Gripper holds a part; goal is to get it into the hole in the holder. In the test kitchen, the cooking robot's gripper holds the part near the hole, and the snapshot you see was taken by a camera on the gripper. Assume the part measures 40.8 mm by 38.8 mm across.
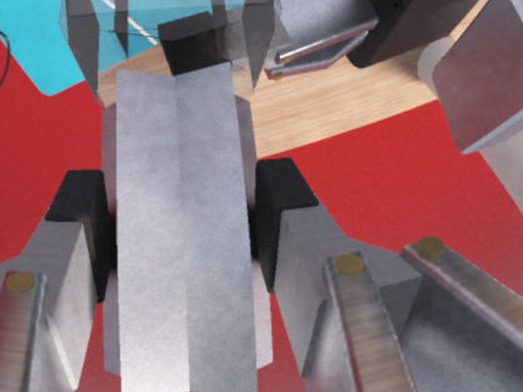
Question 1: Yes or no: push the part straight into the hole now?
Yes. It's lined up and straight, so push it straight in.
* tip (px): (175, 96)
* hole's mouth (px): (173, 66)
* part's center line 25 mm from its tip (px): (180, 192)
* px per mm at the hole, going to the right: 3.7
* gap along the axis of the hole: 8.6 mm
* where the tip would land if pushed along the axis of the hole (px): (173, 66)
